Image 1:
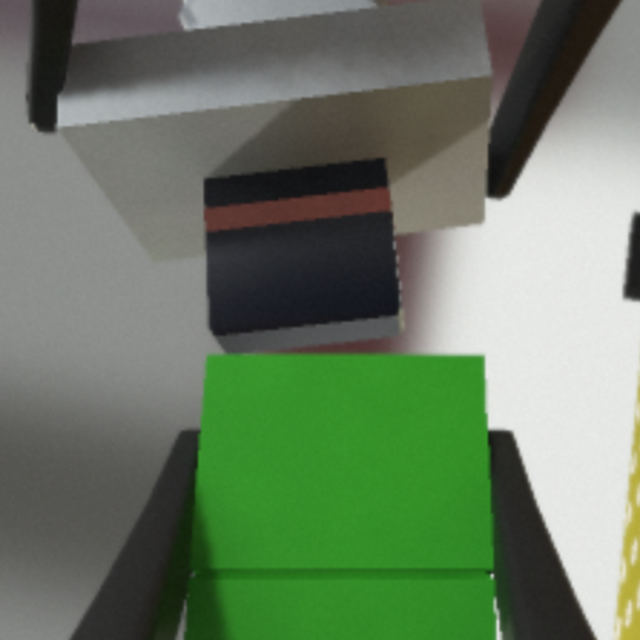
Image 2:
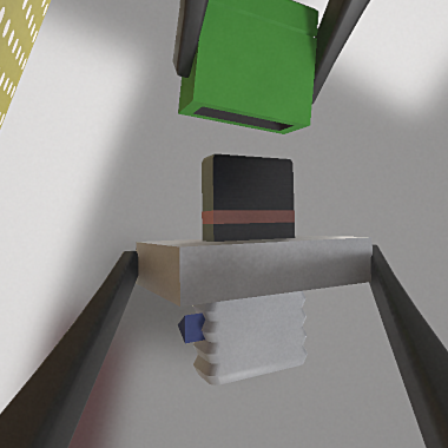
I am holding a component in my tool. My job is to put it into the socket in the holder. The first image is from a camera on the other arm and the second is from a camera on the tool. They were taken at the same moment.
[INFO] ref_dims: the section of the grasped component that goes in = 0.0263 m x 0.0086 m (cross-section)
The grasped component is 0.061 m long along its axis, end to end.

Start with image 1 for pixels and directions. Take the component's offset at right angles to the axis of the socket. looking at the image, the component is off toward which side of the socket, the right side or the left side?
the left side
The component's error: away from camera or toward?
Away from the camera.
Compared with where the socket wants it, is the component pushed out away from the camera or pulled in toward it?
Pushed out
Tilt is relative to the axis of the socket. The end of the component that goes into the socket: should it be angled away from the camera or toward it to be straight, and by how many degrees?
Toward the camera, 2°
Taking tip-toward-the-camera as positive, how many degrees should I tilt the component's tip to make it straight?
2 degrees
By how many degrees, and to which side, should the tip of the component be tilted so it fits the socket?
6° to the left
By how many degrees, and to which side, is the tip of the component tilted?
6° to the right
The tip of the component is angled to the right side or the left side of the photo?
It is angled to the right side.
